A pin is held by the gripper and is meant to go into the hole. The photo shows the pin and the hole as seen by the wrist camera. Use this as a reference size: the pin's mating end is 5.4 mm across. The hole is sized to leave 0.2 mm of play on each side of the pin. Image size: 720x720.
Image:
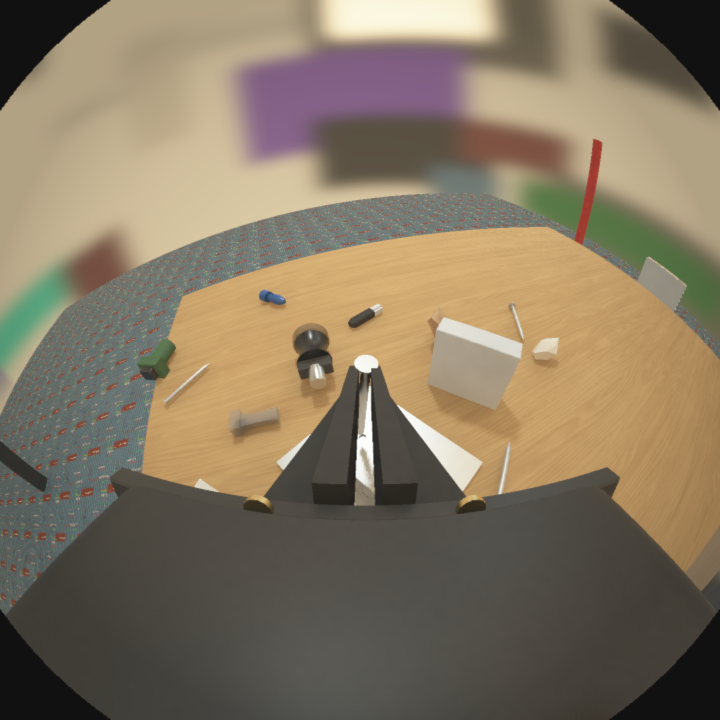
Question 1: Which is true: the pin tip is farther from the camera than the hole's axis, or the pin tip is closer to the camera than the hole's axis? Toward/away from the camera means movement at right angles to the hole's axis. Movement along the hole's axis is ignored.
Closer
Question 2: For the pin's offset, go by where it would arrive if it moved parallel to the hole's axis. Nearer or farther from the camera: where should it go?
farther
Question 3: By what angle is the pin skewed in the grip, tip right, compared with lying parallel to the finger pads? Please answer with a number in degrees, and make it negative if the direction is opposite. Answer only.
-3
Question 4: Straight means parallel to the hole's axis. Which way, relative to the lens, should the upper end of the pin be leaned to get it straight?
Away from the lens
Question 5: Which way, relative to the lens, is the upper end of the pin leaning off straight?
Toward the lens
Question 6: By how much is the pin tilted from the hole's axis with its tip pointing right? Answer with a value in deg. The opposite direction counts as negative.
-6
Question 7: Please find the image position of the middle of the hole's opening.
(362, 437)
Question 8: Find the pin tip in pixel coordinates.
(360, 436)
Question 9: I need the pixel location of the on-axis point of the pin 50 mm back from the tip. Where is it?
(363, 395)
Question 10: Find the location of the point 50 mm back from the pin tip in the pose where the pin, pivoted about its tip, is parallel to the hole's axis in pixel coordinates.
(354, 394)
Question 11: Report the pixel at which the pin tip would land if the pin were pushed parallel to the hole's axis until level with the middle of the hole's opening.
(360, 441)
